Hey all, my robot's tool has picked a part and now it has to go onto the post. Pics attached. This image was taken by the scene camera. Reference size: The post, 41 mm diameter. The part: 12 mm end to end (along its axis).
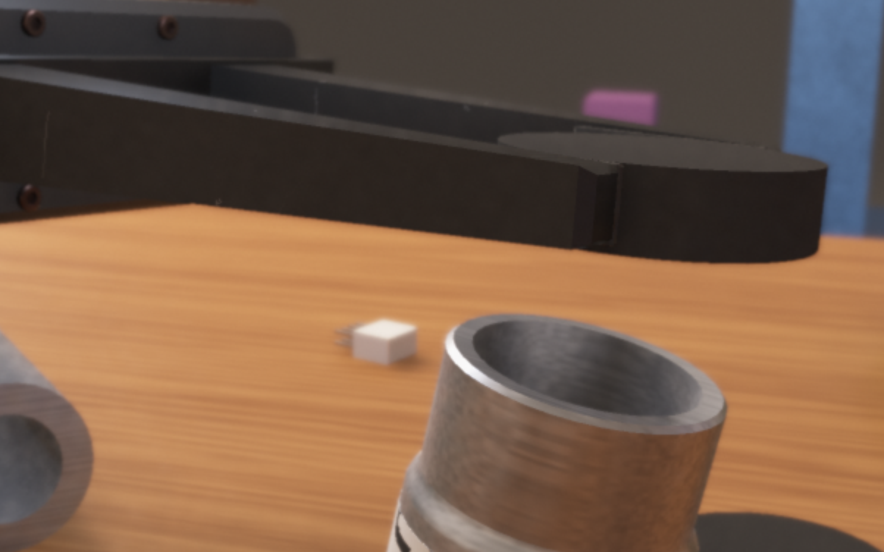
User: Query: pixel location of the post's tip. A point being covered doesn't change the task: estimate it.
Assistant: x=586, y=365

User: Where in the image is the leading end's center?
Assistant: x=651, y=234

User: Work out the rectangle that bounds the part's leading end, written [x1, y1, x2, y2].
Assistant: [492, 209, 817, 265]

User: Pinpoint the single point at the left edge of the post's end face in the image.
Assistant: x=455, y=329

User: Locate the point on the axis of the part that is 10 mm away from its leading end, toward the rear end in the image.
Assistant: x=658, y=165

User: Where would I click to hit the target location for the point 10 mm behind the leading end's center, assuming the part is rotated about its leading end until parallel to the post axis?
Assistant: x=668, y=168

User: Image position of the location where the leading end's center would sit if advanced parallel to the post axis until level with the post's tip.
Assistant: x=619, y=356

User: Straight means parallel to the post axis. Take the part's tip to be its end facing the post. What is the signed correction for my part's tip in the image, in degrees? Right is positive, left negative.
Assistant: -9°

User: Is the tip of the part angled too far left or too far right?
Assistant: Too far right

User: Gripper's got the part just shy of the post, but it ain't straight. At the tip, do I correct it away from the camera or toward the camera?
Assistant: Away

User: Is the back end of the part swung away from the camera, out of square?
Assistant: Yes

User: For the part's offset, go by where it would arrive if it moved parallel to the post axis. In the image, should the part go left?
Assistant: Yes

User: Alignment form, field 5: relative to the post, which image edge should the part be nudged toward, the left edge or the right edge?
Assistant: Left edge

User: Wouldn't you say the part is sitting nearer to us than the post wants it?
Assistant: No
